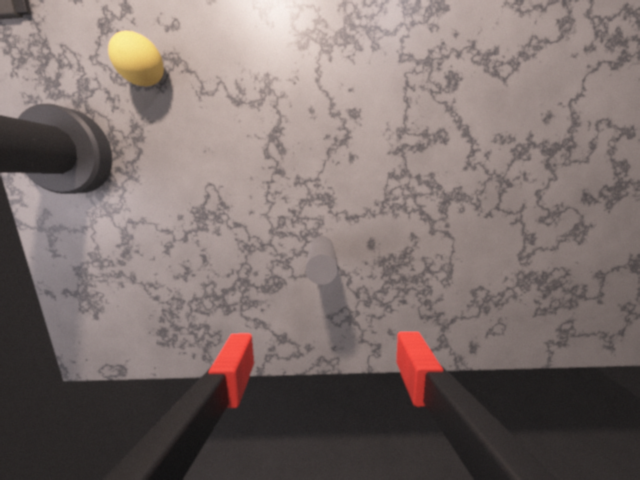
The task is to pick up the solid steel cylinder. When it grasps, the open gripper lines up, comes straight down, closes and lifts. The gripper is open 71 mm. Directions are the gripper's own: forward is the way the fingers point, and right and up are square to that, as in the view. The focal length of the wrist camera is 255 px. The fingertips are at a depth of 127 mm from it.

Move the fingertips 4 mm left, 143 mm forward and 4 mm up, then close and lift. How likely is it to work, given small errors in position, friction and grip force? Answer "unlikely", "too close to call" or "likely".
likely

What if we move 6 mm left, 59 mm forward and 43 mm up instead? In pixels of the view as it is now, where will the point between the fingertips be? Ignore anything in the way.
[315, 239]

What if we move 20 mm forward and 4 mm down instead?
[324, 332]

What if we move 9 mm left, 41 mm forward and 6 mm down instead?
[310, 317]

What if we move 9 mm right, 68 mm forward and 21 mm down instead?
[336, 316]

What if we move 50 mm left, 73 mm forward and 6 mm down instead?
[260, 296]

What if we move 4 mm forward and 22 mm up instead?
[324, 304]

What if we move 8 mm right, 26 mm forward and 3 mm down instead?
[337, 324]

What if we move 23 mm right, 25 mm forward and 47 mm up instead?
[364, 244]
